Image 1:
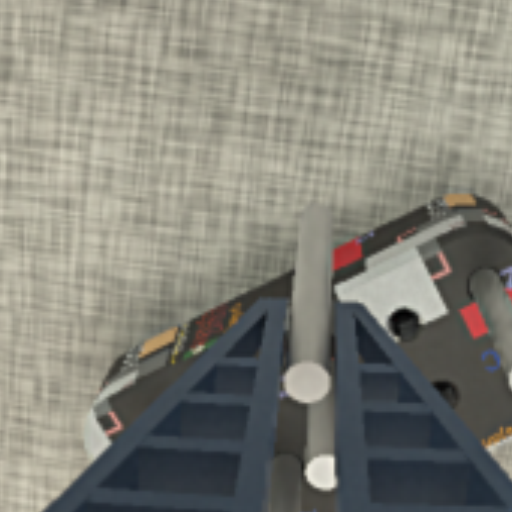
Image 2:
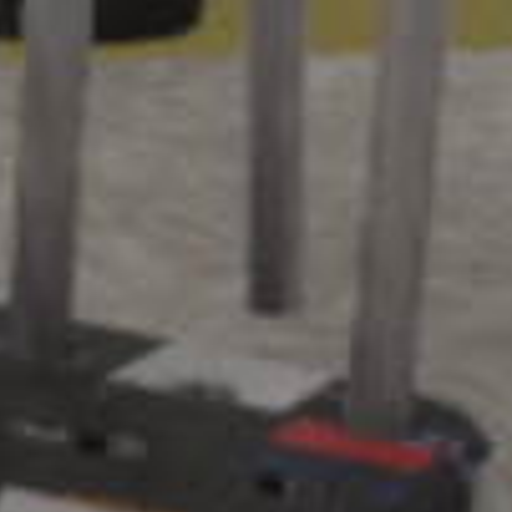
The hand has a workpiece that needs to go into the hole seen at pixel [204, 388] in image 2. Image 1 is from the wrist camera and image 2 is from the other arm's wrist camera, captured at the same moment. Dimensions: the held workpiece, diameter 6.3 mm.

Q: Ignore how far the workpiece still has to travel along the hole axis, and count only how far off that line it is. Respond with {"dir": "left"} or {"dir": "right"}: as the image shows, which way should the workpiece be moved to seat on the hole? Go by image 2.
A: {"dir": "left"}
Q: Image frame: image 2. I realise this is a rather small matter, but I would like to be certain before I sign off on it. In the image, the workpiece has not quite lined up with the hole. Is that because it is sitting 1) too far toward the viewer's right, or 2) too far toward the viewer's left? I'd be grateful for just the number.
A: 1
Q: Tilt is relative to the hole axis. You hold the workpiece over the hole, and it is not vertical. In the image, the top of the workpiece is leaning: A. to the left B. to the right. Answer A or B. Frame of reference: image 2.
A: A
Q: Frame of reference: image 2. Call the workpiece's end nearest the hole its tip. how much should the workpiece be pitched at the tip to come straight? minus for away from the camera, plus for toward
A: +2.1°
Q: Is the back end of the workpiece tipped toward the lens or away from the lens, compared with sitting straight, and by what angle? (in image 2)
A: Toward the lens, 2.1°
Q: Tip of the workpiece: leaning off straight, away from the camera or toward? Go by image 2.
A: Away
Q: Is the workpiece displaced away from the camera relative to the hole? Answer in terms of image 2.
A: Yes
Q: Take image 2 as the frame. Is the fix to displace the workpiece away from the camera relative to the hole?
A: No
